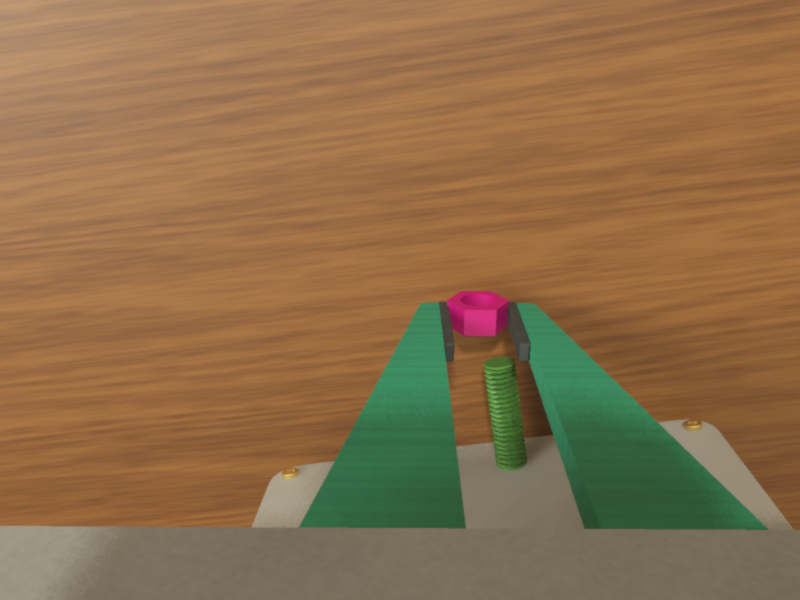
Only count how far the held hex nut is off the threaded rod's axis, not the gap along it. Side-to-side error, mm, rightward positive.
-4.1 mm
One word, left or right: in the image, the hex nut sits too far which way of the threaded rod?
left
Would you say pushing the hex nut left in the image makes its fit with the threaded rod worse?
Yes
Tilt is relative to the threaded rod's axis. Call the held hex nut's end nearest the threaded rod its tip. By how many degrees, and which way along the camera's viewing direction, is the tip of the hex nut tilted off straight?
4° away from the camera
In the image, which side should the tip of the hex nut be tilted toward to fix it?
Right
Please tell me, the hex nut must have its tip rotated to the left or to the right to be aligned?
To the right.
